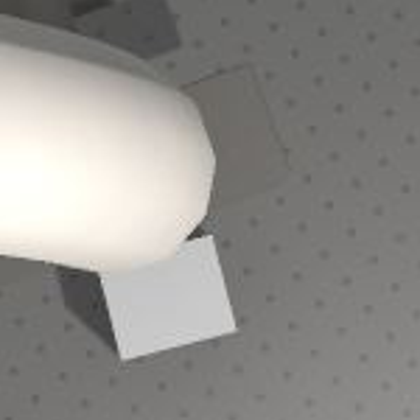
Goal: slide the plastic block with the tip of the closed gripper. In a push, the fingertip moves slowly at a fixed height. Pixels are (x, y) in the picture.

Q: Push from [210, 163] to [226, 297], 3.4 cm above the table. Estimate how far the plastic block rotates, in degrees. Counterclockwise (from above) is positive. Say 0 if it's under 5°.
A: -42
